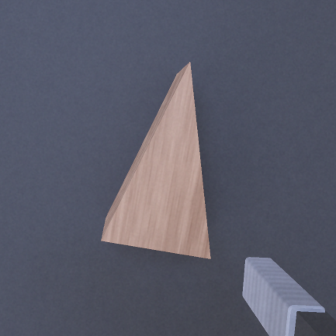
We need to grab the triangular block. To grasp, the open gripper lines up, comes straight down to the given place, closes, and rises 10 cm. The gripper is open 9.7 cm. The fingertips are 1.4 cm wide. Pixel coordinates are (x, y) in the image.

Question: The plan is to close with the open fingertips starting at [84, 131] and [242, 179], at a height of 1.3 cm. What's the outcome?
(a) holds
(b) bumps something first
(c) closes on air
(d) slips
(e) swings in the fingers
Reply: a
